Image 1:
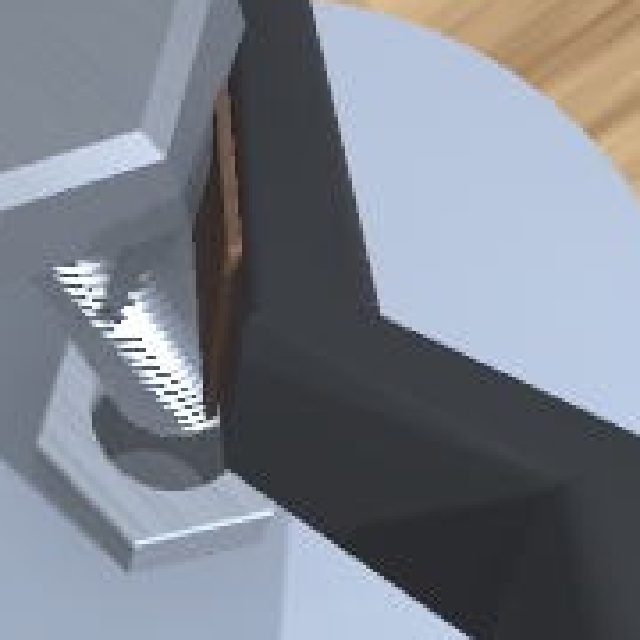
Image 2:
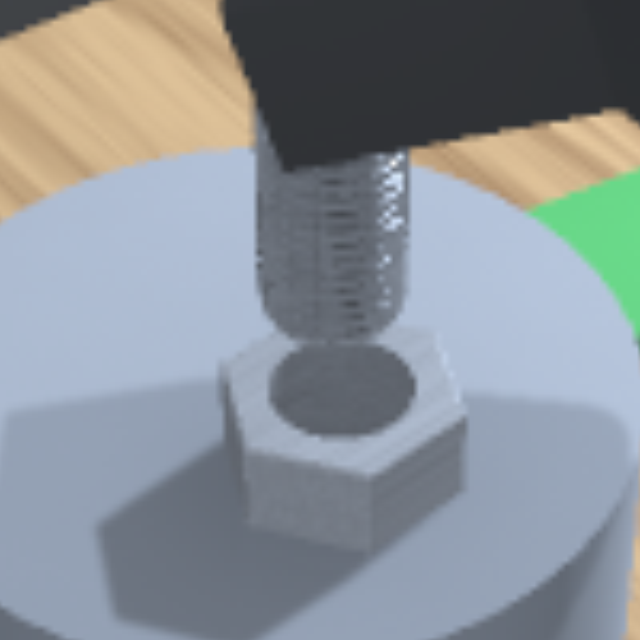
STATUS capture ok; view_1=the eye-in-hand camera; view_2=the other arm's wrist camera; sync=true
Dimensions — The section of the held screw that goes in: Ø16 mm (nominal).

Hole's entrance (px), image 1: (171, 411)
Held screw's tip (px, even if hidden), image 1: (182, 357)
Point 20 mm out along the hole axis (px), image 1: (187, 345)
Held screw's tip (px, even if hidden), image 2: (331, 292)
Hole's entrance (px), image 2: (341, 387)
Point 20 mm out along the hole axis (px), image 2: (340, 247)
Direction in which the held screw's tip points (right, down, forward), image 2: [-0.02, 0.56, 0.83]
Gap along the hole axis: 14 mm
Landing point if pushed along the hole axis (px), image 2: (333, 387)
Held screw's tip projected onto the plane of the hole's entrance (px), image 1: (171, 402)

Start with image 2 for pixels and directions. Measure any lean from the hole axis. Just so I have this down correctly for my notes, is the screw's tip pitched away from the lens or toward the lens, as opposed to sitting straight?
Away

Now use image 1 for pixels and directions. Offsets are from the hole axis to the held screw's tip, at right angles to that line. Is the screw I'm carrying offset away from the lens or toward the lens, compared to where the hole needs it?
It's offset away from the lens.

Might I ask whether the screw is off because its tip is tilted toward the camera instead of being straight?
No

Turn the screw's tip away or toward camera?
toward
